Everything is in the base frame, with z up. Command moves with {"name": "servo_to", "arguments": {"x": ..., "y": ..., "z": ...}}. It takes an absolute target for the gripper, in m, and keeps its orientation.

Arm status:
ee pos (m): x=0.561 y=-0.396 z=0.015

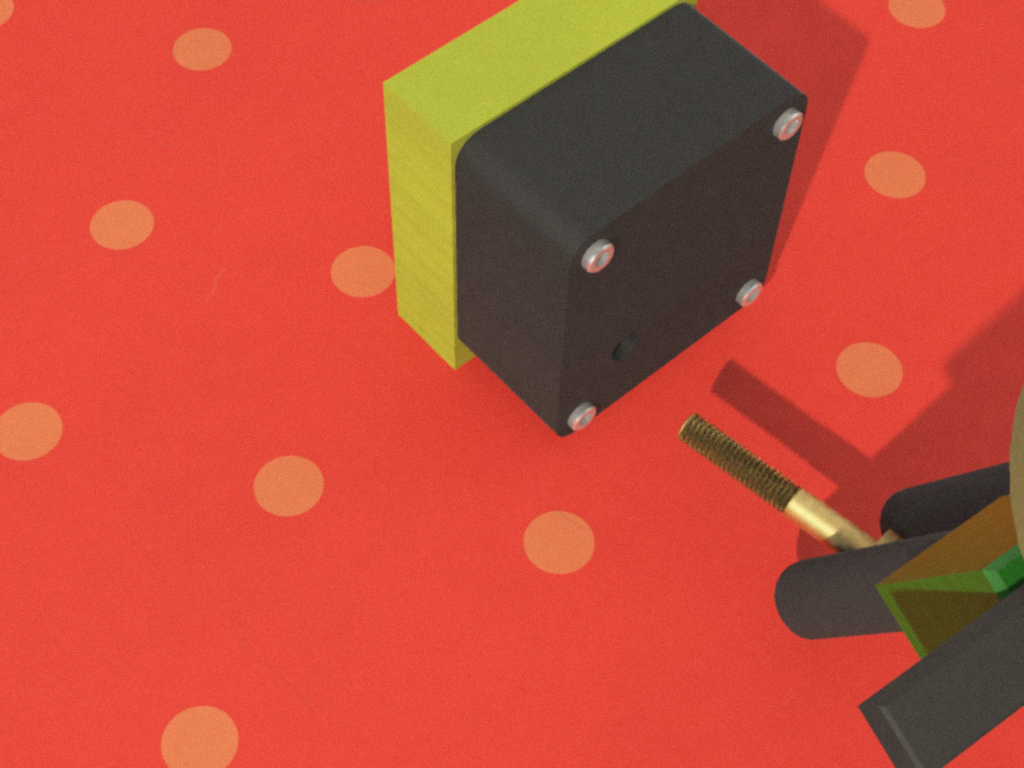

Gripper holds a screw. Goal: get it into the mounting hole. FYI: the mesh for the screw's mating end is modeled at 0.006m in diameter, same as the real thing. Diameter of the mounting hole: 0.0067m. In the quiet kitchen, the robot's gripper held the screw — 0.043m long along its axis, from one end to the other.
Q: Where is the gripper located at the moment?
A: x=0.561 y=-0.396 z=0.015
